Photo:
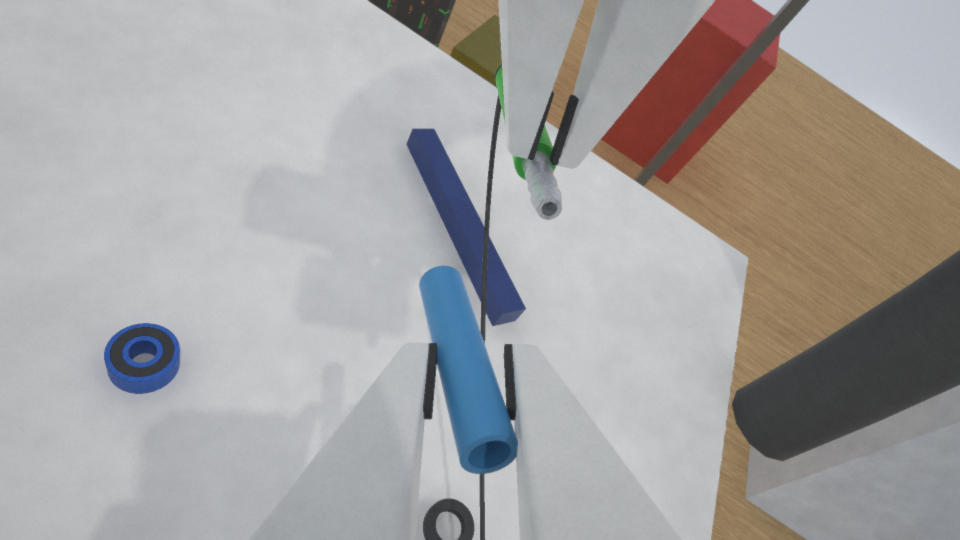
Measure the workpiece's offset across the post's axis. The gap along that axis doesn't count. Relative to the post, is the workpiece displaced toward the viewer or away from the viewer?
Away from the viewer
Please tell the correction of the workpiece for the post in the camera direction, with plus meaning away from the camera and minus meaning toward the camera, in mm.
-17.3 mm
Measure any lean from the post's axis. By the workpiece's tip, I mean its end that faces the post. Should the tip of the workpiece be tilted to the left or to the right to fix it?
The tip should be tilted to the right.
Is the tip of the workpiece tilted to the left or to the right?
The tip is tilted to the left.
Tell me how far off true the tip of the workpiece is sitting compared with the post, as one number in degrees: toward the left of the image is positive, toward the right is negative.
10°
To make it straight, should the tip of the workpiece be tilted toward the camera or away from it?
The tip should be tilted 2° away from the camera.
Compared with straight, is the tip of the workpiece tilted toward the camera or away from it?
The tip is tilted 2° toward the camera.
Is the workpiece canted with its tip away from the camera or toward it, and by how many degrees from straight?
Tip toward the camera, 2°
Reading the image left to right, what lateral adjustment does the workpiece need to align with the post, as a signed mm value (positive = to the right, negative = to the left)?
+30.1 mm
